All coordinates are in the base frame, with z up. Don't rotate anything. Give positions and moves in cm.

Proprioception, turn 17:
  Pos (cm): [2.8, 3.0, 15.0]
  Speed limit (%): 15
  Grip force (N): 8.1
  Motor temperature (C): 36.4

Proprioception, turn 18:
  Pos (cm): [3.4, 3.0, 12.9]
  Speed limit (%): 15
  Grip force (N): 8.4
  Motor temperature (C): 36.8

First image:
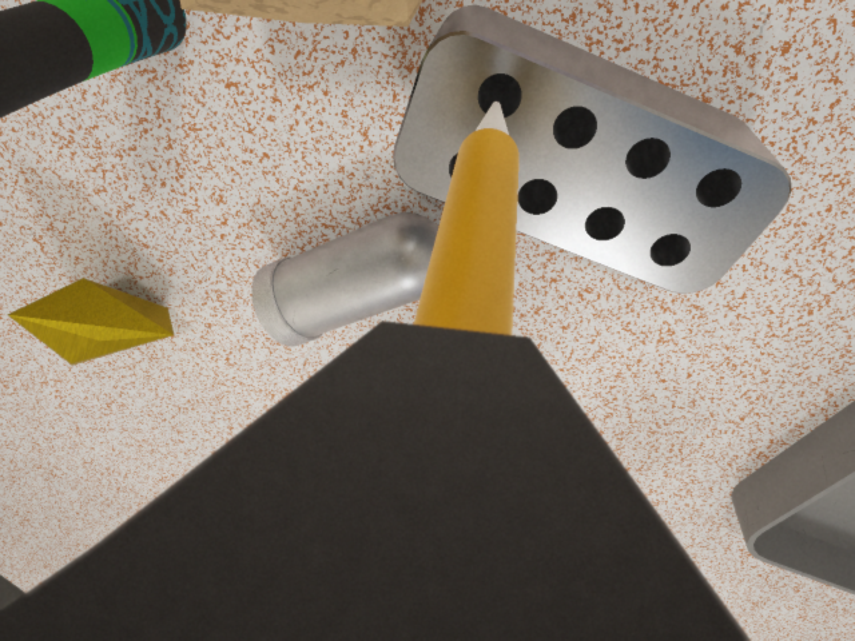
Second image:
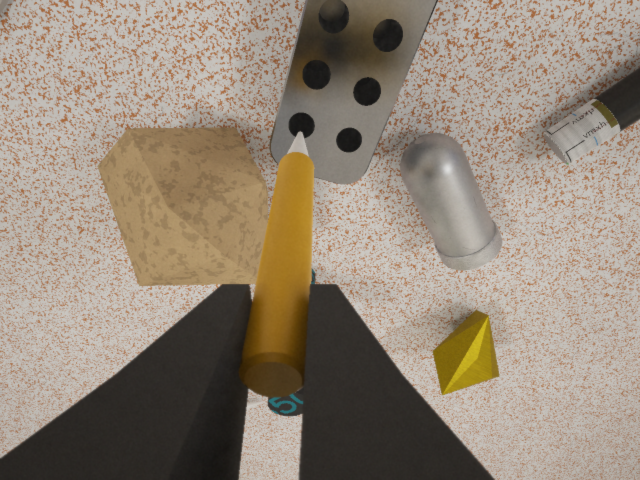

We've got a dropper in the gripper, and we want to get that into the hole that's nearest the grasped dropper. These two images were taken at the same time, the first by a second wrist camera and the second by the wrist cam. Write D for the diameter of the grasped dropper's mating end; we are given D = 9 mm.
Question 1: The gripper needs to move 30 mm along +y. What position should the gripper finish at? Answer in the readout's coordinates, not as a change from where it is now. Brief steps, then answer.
Now at [3.4, 3.0, 12.9]
Move by [0.0, 3.0, 0.0]
x: 3.4 + 0.0 = 3.4
y: 3.0 + 3.0 = 6.0
z: 12.9 + 0.0 = 12.9
=> [3.4, 6.0, 12.9]
